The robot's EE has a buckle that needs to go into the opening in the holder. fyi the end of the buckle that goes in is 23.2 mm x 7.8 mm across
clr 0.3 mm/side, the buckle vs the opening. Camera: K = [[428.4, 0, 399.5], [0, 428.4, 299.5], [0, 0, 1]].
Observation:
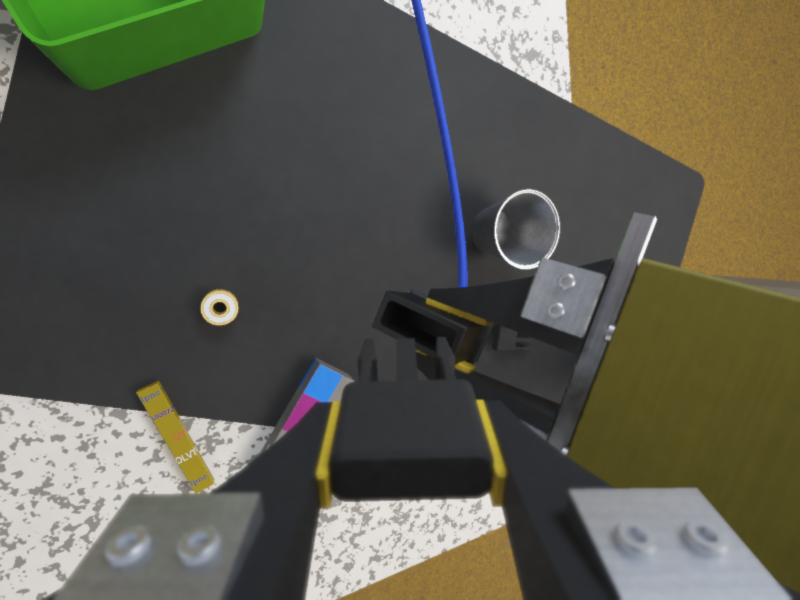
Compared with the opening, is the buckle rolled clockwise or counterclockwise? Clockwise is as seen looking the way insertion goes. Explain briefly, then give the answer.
Across its leading end, its midline runs from (365,352) to (445,350)
Matched to the opening, that would run from (367,339) to (442,362)
So it's rolled about 21° counterclockwise
Final answer: counterclockwise
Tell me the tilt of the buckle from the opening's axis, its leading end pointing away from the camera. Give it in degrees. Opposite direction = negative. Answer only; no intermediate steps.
+19
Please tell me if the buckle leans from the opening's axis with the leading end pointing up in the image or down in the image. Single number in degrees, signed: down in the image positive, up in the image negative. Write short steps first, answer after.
Leading end at (405,351)
30 mm back along its center line: (408,423)
If it were straight, that would be at (348,363)
The difference has a component of 68.6 px down in the image
At about 5.16 px/mm, that's 68.6 / 5.16 = 13.3 mm
Its tail end leans asin(13.3 / 30) = 26° that way, so its leading end points up in the image
Final answer: -26
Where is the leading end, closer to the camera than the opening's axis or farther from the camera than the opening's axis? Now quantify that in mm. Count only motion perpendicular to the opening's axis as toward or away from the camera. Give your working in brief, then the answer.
Leading end at (405,351), opening at (417,327)
Gap along the axis ≈ 16.7 mm
Pushed straight in, it lands at (426,346)
Its miss has a component of 6.1 px closer to the camera
Scale that way ≈ 3.15 px/mm
Offset = 6.1 / 3.15 = 1.9 mm
Final answer: closer, 1.9 mm
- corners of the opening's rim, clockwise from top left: (389,298), (458,331), (446,357), (379,323)
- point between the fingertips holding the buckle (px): (408,414)
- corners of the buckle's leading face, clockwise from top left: (364,338), (445,336), (445,363), (366,365)
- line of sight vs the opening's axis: 20°
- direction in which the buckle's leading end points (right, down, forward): [-0.01, -0.36, 0.93]
